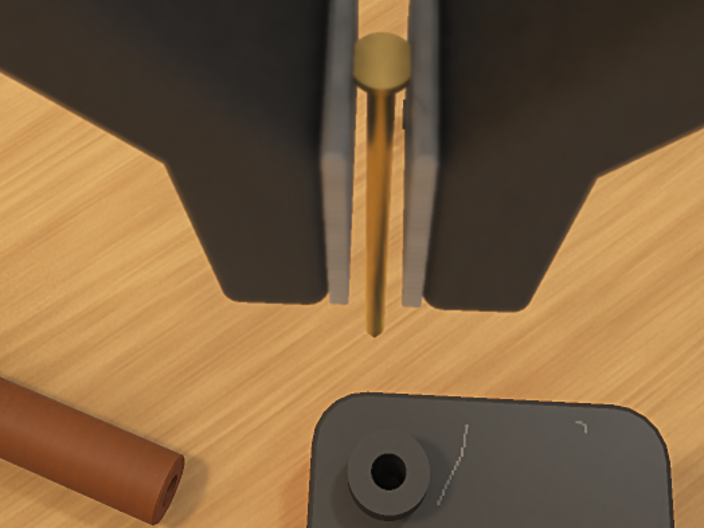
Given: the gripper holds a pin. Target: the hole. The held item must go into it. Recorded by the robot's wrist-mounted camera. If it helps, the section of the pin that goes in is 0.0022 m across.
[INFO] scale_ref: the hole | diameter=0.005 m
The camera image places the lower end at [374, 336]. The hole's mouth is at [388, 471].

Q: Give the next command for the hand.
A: Tilt the pin's top 6 deg down in the image, pivoting on its lower end. Move the pin 2.3 mm right and 8.3 mm down in the image. Then guide it straight in.
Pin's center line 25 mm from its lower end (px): [376, 247]
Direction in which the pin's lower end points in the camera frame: [0.02, 0.54, 0.84]
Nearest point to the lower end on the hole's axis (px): [396, 411]
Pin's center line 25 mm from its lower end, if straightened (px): [376, 272]
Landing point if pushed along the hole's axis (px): [371, 411]
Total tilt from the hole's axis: 6 deg
